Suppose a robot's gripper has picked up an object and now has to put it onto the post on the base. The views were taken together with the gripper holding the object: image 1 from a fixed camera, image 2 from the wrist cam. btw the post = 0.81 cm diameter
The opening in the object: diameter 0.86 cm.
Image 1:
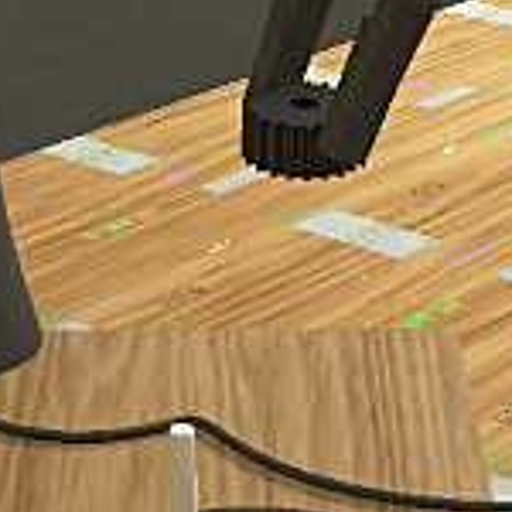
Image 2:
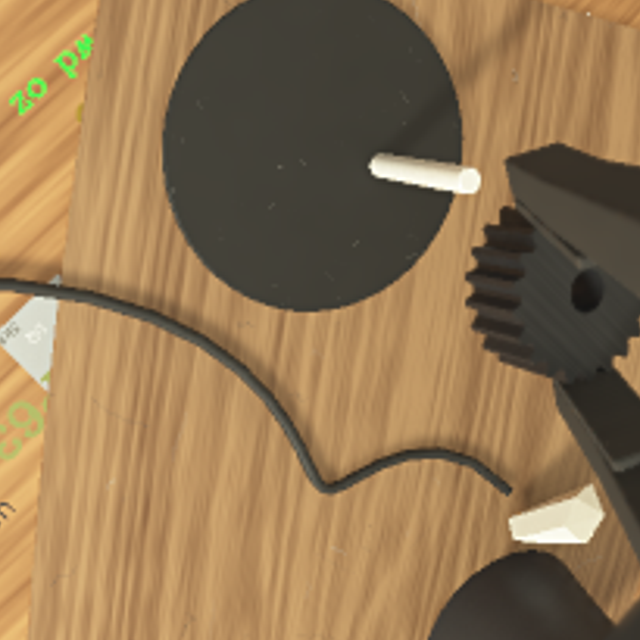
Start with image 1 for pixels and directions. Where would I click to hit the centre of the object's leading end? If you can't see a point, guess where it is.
(302, 155)

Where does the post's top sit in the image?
(181, 429)

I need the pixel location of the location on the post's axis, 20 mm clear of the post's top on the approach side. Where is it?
(180, 369)

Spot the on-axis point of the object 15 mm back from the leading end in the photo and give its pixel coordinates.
(304, 107)

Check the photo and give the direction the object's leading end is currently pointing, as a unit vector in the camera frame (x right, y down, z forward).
[-0.02, 0.84, 0.55]

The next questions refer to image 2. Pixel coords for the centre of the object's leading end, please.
(537, 282)

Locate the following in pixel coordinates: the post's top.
(470, 180)

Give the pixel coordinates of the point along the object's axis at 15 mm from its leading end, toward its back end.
(583, 290)

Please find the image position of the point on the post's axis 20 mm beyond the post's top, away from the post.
(510, 187)

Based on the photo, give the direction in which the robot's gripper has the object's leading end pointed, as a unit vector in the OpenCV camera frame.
[-0.35, -0.01, 0.94]

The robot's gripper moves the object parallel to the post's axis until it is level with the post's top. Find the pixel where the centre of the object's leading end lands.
(356, 227)

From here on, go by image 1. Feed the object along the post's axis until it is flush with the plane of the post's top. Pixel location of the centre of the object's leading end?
(298, 404)

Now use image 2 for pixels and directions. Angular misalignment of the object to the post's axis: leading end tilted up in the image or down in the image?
Down

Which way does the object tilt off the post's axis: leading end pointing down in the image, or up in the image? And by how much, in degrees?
Down, 4 degrees

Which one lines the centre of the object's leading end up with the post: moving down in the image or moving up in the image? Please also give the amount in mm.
Up, 20.4 mm

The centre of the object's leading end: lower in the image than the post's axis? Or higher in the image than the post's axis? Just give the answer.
Lower

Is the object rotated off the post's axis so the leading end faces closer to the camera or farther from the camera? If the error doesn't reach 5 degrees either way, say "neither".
neither

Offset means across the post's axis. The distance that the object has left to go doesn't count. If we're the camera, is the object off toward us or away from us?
toward us

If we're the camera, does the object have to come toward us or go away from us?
away from us

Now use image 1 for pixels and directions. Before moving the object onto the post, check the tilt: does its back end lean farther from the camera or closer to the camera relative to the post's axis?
Closer

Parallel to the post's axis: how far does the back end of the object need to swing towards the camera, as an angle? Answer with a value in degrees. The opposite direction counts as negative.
-4
